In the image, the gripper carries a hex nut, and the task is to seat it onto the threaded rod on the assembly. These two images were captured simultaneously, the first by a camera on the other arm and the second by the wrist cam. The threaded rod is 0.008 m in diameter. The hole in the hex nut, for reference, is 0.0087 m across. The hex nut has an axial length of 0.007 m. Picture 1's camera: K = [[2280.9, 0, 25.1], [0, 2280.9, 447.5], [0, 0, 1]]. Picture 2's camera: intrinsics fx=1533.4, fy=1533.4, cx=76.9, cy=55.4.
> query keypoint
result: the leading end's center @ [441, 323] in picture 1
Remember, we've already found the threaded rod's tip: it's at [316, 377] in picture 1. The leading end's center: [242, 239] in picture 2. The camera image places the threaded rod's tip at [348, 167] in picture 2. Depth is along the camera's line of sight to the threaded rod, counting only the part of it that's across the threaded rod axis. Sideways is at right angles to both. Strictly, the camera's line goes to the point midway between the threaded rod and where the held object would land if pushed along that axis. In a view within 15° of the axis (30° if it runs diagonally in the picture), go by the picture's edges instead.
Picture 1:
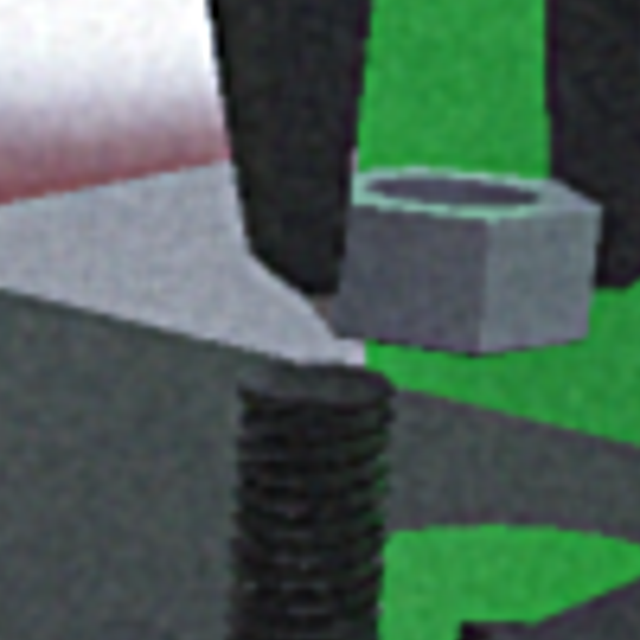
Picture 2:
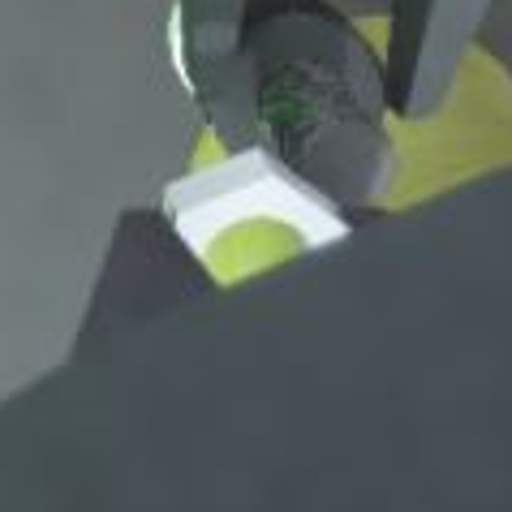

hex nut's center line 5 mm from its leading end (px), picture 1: [449, 227]
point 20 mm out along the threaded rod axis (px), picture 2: [424, 271]
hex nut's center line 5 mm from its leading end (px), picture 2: [253, 263]
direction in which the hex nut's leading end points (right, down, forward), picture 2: [-0.06, -0.24, 0.97]
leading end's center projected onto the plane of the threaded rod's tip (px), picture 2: [239, 232]
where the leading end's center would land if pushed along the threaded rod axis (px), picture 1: [439, 349]
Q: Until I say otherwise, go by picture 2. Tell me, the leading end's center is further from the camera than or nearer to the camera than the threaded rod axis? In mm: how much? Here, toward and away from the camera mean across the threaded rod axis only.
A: further, 0.1 mm
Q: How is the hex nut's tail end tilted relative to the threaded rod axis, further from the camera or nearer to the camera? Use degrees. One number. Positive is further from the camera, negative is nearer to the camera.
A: -1
